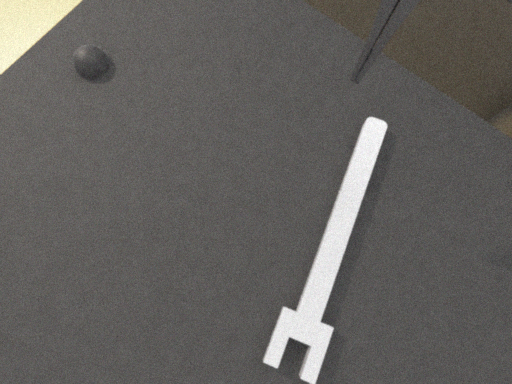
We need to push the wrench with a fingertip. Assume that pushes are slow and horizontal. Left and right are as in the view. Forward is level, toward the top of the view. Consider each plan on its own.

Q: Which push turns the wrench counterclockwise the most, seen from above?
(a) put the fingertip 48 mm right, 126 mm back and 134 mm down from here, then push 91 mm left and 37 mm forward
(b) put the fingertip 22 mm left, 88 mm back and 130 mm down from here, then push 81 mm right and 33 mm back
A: (a)

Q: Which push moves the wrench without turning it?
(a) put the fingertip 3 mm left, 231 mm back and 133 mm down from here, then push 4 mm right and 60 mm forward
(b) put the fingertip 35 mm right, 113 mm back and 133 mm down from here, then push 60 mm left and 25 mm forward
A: (a)

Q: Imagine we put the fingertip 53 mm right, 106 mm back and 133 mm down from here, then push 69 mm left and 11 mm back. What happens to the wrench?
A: It slides along with almost no turn.

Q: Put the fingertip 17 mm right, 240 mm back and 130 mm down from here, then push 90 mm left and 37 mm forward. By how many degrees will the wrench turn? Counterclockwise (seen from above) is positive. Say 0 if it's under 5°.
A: -22

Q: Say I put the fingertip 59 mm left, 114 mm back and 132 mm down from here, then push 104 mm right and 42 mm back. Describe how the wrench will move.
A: It slides, and turns counterclockwise by about 25° (seen from above).
